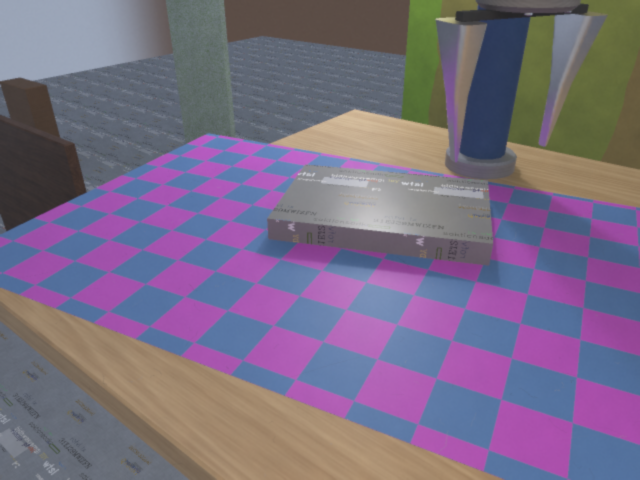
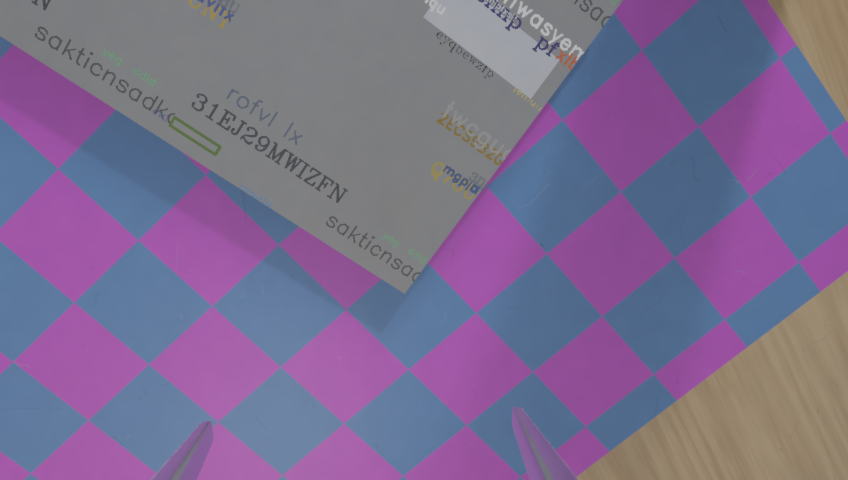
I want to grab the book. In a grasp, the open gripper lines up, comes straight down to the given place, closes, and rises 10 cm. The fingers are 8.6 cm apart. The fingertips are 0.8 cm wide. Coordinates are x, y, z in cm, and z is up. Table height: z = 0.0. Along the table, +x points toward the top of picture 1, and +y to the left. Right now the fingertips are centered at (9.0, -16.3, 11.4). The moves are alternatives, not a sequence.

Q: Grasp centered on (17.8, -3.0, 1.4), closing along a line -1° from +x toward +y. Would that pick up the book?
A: No

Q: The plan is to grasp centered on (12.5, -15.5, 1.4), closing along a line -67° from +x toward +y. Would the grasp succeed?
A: No

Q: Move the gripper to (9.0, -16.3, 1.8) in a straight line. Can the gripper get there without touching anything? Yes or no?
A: Yes

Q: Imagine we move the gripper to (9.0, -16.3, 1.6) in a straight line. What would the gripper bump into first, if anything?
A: Nothing

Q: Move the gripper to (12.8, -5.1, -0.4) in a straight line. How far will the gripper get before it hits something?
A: About 12.8 cm
